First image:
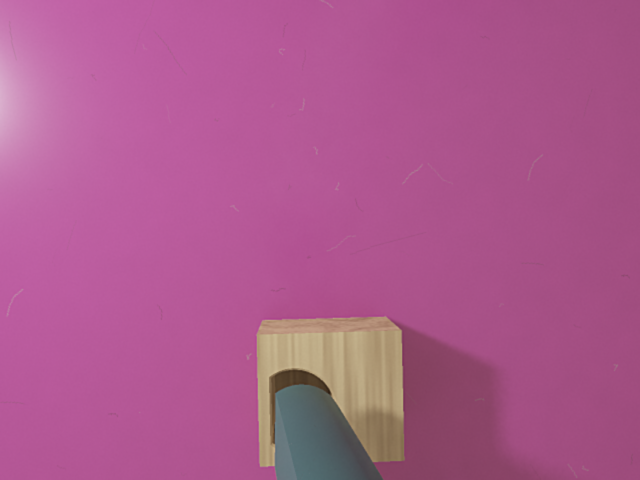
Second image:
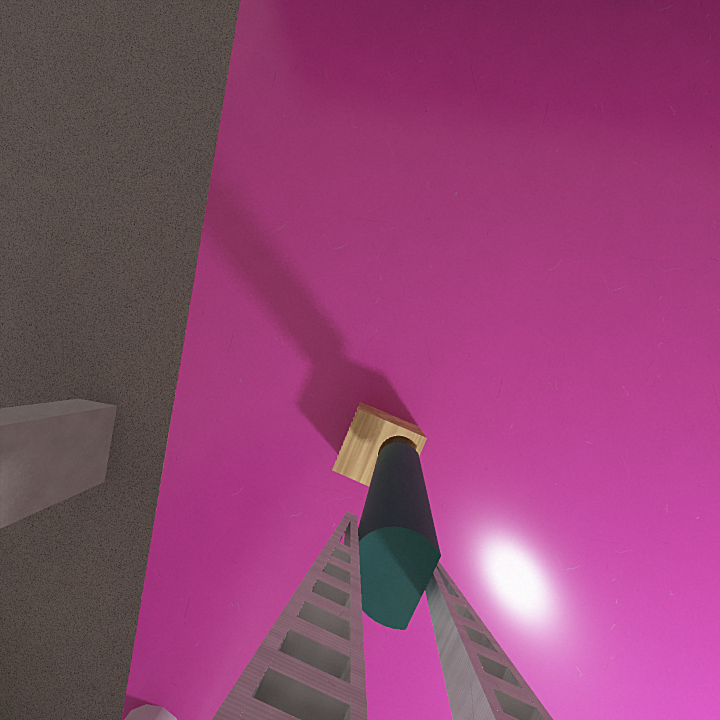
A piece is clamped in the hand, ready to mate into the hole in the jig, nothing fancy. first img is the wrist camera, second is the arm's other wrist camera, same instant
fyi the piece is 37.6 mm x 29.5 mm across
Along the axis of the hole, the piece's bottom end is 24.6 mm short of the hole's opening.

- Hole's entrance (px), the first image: x=294, y=410
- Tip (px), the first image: x=300, y=428
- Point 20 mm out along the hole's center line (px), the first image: x=294, y=424
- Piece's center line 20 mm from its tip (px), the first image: x=305, y=445
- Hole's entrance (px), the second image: x=398, y=456
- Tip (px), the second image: x=398, y=465
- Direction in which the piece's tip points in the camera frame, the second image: [0.14, 0.04, 0.99]
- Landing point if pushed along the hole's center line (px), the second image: x=396, y=455
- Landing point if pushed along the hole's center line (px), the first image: x=299, y=410
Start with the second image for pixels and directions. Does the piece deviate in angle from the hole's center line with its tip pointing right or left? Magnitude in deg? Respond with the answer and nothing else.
5° right
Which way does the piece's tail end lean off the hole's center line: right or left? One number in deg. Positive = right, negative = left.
-5
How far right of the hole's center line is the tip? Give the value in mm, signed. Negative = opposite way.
-2
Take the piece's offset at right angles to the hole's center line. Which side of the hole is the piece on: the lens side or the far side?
the lens side
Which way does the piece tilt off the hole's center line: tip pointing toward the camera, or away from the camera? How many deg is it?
3° away
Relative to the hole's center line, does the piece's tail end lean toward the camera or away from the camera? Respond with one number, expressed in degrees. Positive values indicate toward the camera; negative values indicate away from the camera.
3
